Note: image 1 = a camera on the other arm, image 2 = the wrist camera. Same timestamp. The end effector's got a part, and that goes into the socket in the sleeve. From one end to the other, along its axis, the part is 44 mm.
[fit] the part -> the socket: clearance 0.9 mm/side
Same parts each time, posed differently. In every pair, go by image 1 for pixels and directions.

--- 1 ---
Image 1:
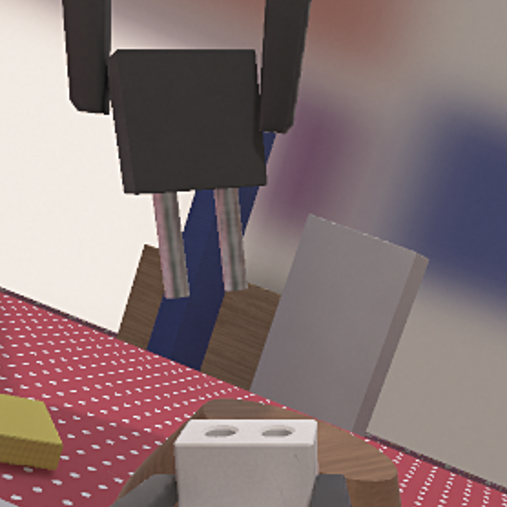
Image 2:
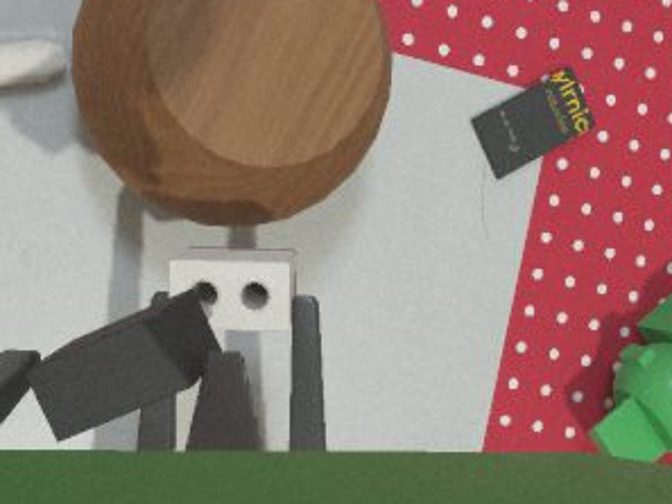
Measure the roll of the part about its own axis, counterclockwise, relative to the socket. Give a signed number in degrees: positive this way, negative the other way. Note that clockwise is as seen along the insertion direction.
25

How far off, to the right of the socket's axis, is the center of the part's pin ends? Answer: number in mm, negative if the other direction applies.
-6.9

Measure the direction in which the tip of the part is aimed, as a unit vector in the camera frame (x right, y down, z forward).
[0.06, 0.96, 0.29]

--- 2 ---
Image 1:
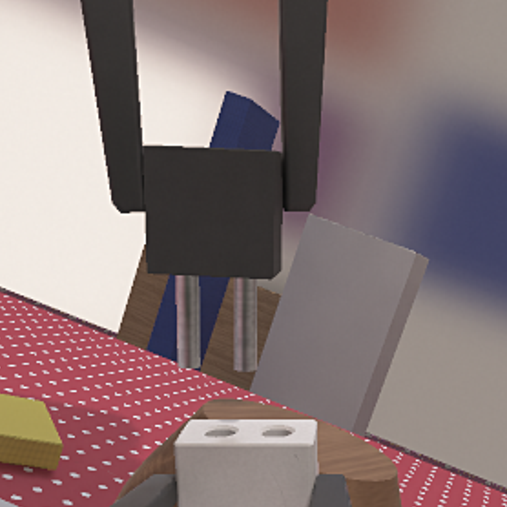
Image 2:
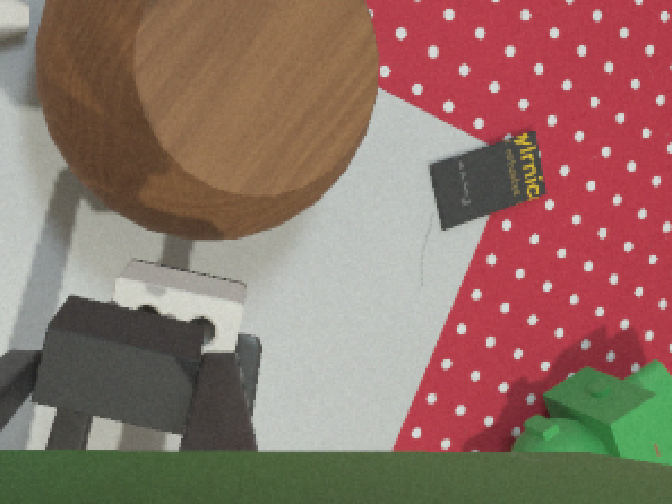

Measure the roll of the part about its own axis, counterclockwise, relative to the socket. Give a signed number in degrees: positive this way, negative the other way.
-2

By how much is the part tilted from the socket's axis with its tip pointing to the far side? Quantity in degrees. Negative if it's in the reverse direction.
0

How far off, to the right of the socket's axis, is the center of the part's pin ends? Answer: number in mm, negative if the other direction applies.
-5.9

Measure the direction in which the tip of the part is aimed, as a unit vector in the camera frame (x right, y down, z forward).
[-0.04, 0.96, 0.28]

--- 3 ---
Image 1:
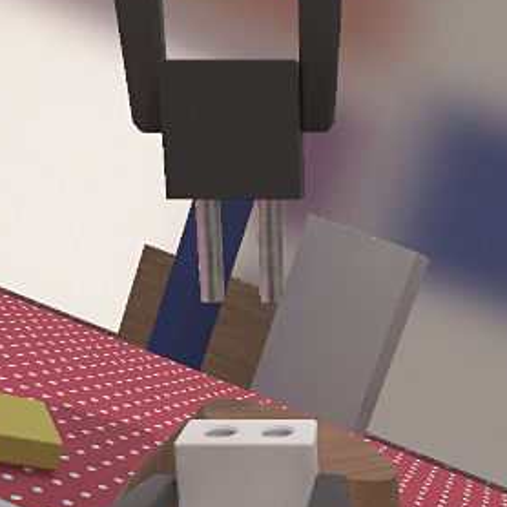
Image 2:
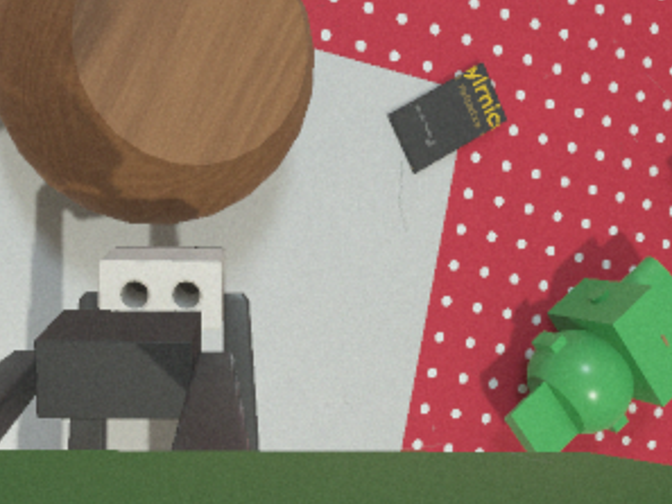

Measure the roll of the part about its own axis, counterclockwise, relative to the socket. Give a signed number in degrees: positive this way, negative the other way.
0

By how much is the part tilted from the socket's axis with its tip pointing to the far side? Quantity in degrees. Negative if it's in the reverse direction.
0

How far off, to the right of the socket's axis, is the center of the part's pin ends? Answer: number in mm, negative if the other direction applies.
0.0

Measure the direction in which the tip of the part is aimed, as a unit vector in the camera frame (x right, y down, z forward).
[0.00, 0.96, 0.29]

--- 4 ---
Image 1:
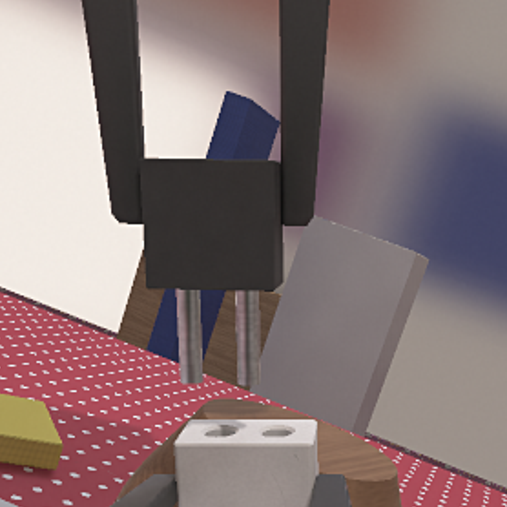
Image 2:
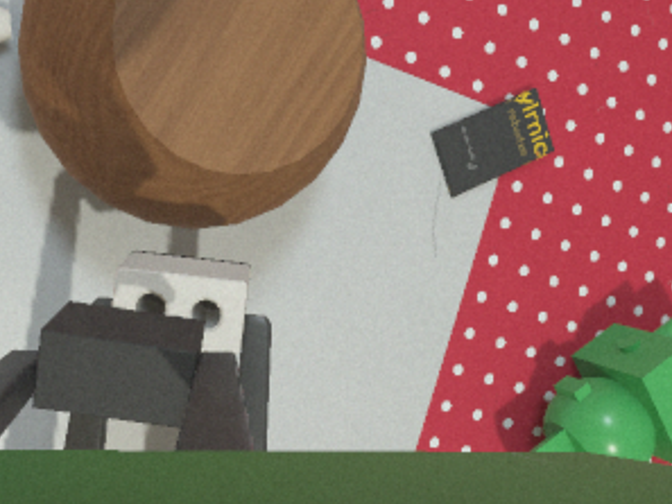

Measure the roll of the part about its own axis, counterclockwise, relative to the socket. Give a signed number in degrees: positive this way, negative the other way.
-2

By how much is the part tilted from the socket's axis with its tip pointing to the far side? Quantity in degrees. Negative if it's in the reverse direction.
-1

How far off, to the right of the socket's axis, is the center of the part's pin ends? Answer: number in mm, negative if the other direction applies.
-5.3

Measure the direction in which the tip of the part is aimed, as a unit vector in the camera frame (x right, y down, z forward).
[-0.02, 0.96, 0.27]

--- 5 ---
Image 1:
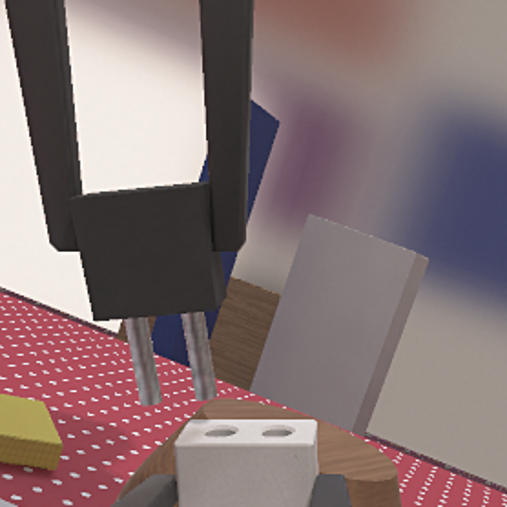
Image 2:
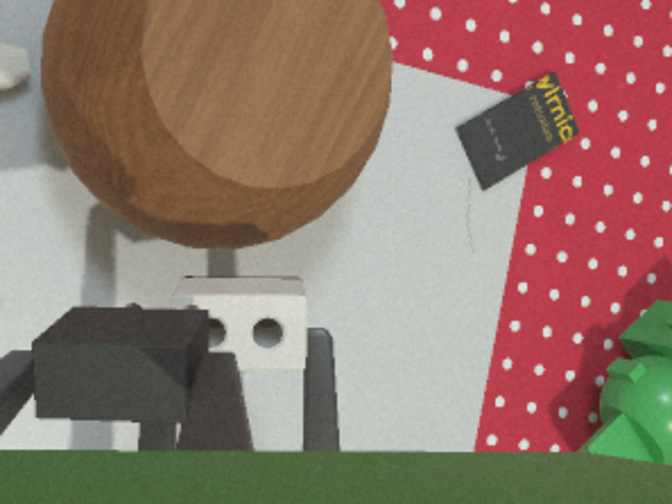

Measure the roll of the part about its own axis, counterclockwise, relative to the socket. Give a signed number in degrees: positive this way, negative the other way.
0

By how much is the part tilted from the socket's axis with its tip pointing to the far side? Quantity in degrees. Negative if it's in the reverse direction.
1

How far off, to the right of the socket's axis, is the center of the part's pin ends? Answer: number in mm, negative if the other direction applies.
-14.2

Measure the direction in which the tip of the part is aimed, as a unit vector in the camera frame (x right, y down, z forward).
[0.09, 0.94, 0.33]

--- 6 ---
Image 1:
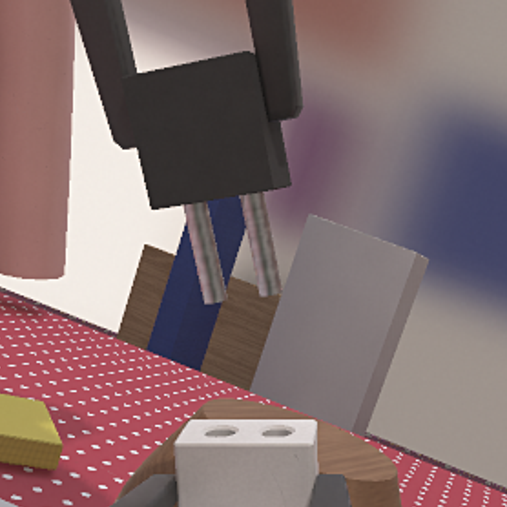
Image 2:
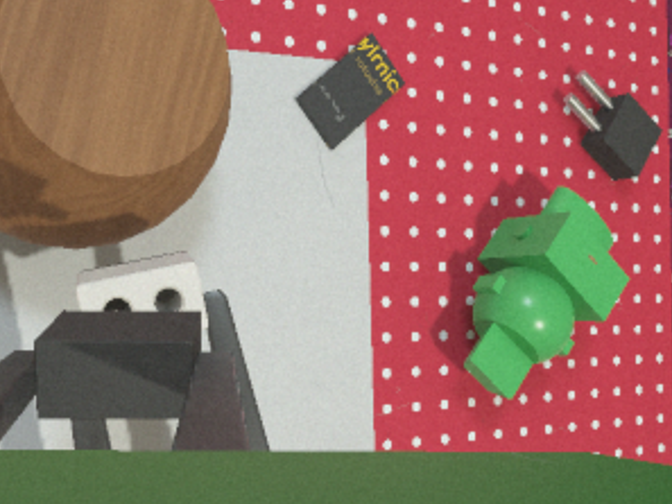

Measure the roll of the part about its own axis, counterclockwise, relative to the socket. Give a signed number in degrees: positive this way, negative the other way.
-10

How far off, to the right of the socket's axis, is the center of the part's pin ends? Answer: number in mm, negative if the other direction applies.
0.2

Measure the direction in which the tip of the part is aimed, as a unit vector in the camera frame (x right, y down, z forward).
[0.16, 0.94, 0.29]
